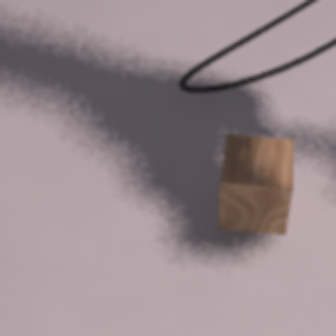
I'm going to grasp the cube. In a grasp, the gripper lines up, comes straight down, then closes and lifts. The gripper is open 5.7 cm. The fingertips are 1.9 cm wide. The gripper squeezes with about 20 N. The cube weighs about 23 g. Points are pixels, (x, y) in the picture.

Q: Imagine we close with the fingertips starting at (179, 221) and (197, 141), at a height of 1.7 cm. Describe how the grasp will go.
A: The fingers miss it, and close on air.
